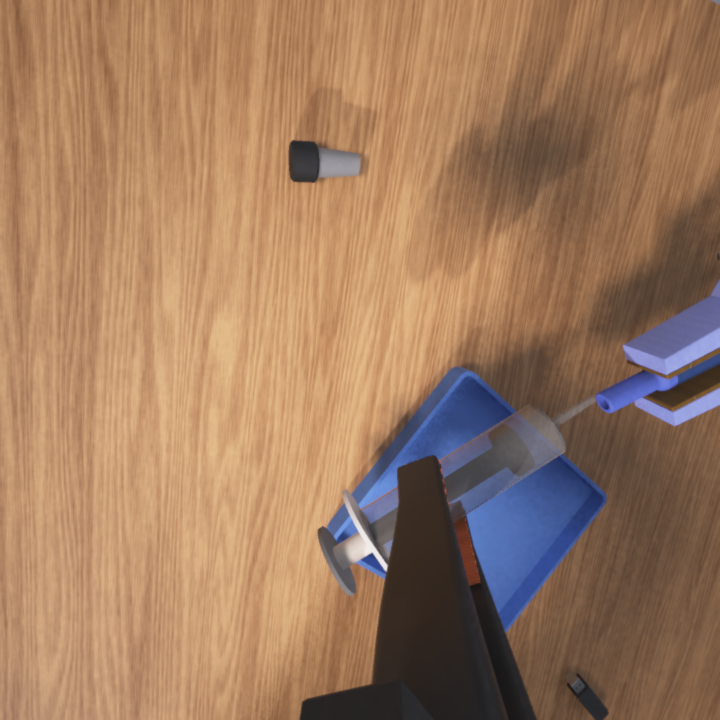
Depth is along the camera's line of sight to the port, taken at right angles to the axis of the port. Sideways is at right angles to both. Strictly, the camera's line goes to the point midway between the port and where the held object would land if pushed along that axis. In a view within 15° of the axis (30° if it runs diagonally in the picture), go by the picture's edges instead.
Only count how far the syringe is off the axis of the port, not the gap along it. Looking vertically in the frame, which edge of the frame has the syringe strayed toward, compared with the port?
The top edge
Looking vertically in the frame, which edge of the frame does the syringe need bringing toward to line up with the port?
The bottom edge
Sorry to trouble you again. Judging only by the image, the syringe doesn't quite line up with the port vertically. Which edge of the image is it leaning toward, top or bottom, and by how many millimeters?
Top, 3.4 mm
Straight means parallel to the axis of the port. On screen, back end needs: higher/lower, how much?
Higher, 5°
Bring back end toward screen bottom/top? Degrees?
Toward screen top, 5°
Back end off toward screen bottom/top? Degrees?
Toward screen bottom, 5°
